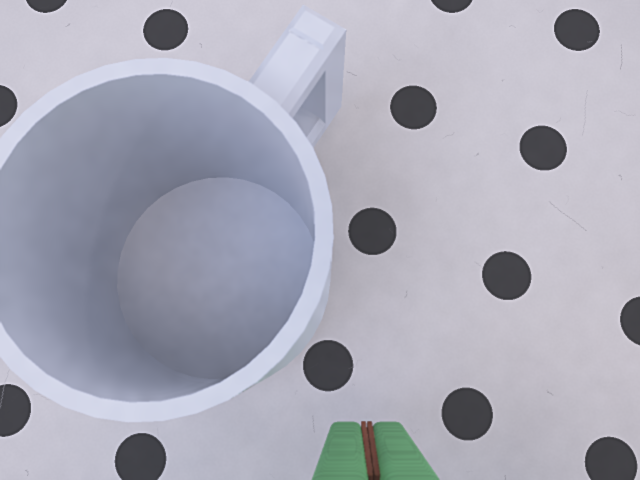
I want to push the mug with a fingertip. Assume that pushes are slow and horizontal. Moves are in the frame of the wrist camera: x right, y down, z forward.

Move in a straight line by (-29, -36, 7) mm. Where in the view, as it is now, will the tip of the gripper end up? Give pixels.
(254, 294)

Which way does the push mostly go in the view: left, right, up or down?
up

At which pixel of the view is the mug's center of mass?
(211, 243)

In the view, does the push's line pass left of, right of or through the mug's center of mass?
Through it

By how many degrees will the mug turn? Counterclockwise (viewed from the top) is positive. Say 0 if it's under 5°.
0

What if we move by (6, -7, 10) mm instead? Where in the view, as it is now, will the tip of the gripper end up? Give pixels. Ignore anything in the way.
(384, 403)

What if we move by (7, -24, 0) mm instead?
(392, 346)

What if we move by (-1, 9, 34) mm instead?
(353, 431)
